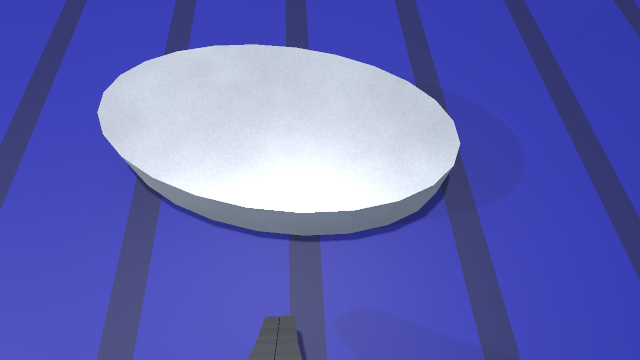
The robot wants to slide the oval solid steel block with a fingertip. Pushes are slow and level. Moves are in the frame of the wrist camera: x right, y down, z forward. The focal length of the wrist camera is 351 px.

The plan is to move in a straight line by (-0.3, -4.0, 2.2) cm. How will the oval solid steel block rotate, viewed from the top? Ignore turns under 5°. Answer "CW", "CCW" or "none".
none

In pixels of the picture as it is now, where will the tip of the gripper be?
(279, 174)

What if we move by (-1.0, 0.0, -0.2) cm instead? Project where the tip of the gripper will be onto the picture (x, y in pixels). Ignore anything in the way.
(242, 325)

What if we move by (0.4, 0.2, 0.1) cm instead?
(297, 327)

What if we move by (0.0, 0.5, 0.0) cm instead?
(280, 342)
